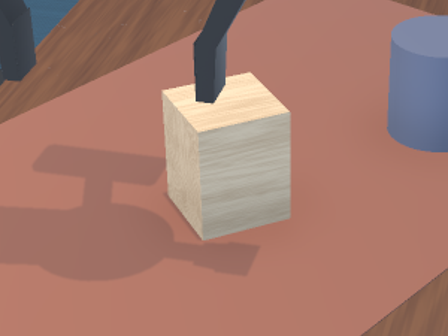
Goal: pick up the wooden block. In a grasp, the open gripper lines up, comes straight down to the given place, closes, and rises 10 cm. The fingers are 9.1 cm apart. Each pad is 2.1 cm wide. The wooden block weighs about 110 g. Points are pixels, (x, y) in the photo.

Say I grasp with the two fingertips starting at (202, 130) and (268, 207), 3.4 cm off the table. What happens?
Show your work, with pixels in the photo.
Way in: clear.
The fingers overlap it by 3.3 cm from their tips.
Width at the pads: 5.1 cm
Once gripped, the pads press on it head-on.
Weight: about 110 g
Center of mass: (226, 155), 0.2 cm horizontally from the middle of where it's gripped
The pads can hold that.
Answer: It's held firmly, and lifts cleanly.
